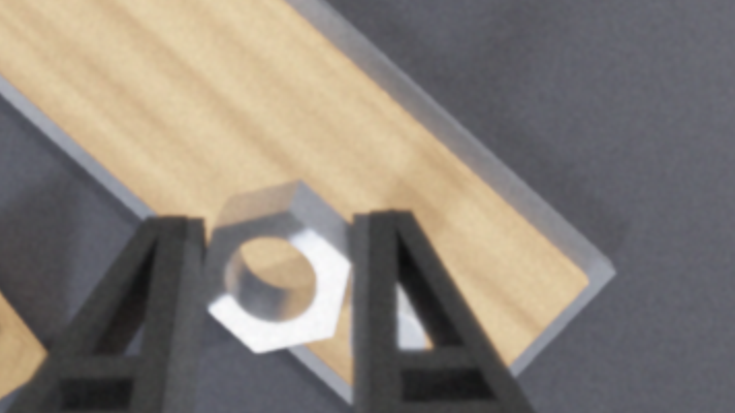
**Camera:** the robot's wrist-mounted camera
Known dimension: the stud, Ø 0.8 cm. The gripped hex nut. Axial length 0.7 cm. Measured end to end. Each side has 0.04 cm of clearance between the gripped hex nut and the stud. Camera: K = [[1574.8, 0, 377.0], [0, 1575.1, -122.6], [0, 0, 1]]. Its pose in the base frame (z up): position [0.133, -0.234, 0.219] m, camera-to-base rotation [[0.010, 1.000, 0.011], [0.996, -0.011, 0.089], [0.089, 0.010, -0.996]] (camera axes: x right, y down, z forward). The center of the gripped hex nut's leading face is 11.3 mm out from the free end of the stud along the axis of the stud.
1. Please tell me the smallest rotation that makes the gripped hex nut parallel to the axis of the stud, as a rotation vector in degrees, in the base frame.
[-8, -8, 0]

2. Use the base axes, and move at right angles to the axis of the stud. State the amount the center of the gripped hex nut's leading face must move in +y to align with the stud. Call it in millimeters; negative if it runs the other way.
+10

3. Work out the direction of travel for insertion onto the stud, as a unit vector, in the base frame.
[-0.09, 0.08, -0.99]

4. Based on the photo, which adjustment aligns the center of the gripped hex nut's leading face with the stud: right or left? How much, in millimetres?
11 mm right

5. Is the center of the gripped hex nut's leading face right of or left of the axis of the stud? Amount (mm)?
11 mm left

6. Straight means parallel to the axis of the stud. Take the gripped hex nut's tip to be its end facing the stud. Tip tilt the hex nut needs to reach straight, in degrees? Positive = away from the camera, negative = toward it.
+9°

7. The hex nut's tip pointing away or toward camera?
toward

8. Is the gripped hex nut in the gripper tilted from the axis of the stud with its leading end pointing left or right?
Right

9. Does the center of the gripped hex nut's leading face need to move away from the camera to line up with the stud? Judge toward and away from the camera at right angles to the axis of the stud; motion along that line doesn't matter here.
Yes

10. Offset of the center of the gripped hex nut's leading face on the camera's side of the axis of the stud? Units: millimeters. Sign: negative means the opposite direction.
+14

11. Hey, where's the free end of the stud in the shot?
(387, 346)

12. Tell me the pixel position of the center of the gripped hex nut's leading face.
(286, 246)

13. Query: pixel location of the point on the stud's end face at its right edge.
(424, 347)

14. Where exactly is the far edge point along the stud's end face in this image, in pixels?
(385, 381)

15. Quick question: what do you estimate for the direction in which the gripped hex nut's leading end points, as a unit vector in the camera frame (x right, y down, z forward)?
[0.13, -0.25, 0.96]

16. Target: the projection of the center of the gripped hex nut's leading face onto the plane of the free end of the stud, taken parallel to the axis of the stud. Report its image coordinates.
(291, 209)

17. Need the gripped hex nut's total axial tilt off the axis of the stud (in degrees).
12
